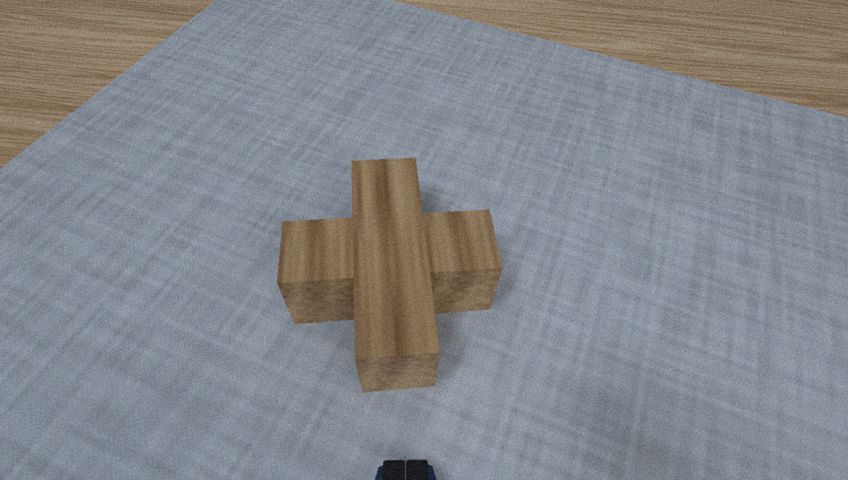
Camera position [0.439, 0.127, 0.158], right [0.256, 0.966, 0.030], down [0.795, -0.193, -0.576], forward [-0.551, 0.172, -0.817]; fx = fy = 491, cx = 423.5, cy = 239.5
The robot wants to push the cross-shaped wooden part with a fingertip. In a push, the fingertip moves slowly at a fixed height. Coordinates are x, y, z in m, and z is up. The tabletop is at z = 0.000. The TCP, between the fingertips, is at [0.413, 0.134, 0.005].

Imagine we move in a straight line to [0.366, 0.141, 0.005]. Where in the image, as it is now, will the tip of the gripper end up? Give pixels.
[395, 320]

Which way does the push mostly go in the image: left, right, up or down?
up

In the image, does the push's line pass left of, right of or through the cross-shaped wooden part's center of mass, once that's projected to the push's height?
Through it

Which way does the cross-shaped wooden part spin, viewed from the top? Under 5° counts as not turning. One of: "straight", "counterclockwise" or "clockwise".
straight
